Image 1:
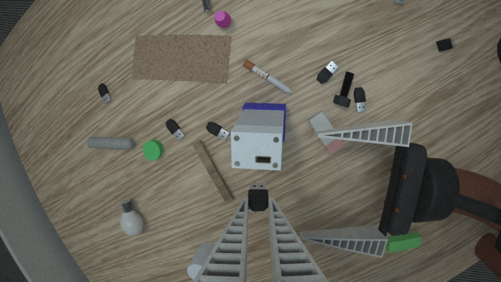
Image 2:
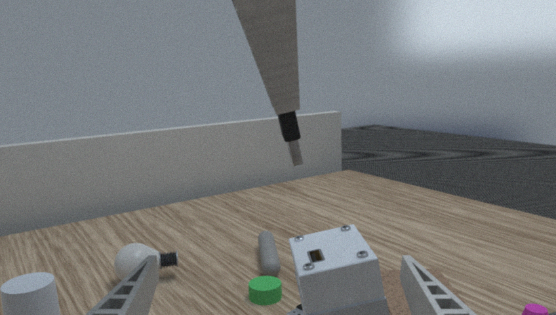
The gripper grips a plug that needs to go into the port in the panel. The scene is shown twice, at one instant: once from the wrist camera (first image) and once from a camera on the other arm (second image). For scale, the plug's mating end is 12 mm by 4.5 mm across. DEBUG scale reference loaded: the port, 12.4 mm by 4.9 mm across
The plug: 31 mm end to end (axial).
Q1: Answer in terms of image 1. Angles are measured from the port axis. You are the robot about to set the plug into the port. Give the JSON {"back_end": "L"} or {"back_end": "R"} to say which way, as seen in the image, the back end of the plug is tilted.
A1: {"back_end": "R"}
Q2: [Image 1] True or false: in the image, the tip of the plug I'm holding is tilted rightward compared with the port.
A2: False
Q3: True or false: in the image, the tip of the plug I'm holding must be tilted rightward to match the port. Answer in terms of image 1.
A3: True
